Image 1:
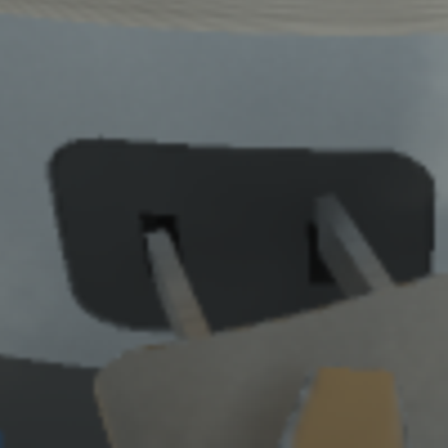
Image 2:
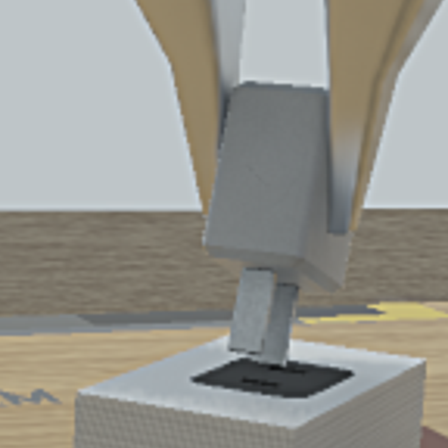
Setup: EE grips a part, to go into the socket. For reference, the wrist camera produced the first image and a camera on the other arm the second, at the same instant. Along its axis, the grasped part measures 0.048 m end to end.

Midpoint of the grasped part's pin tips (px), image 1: (243, 240)
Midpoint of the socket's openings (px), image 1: (244, 251)
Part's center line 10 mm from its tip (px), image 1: (290, 329)
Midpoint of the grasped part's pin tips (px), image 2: (256, 359)
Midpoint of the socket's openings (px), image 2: (274, 376)
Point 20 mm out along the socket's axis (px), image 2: (281, 267)
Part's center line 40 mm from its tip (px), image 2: (296, 148)
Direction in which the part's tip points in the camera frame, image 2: [-0.18, 0.97, -0.15]
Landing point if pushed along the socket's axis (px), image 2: (255, 373)
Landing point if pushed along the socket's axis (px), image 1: (245, 218)
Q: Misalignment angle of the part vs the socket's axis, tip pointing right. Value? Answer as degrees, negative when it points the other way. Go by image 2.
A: -7
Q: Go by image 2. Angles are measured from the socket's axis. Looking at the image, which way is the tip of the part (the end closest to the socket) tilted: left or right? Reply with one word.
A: left
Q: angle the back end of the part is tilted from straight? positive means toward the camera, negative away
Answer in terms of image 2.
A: -19°
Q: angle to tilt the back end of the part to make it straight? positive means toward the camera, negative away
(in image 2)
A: +19°
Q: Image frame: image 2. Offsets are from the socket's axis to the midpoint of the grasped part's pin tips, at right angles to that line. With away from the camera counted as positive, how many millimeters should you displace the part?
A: -2 mm
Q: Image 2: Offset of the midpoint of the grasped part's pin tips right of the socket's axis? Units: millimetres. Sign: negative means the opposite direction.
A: -3
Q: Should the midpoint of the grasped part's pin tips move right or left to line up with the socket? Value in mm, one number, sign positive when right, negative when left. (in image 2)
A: 3
